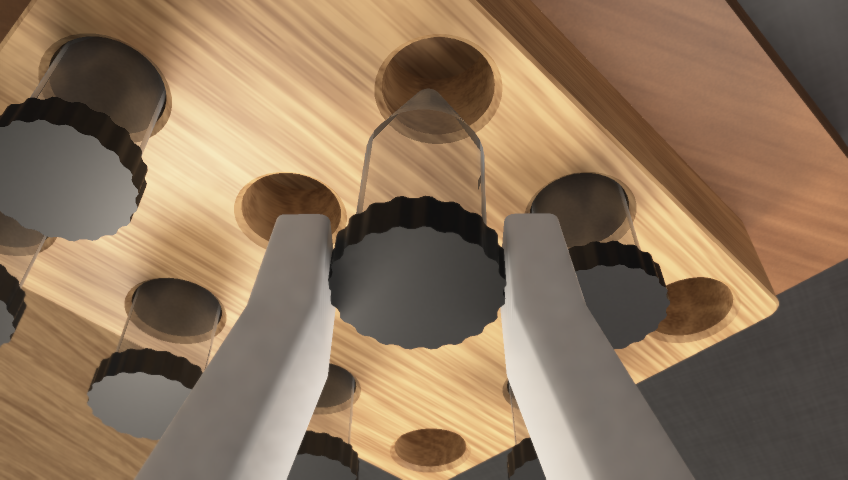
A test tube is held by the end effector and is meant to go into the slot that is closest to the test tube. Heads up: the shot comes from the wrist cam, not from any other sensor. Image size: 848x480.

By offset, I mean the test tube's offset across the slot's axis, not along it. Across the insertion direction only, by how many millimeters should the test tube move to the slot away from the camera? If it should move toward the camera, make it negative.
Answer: -0.7 mm
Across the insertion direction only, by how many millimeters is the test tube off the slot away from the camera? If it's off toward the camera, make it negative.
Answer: +0.7 mm
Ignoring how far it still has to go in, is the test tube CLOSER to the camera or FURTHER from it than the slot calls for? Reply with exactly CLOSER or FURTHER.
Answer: FURTHER
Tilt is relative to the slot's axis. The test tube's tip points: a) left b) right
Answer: b
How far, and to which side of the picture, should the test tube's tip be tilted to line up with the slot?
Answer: 3° to the left
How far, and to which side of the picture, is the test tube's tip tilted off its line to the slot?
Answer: 3° to the right
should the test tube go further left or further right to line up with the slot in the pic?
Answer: further right
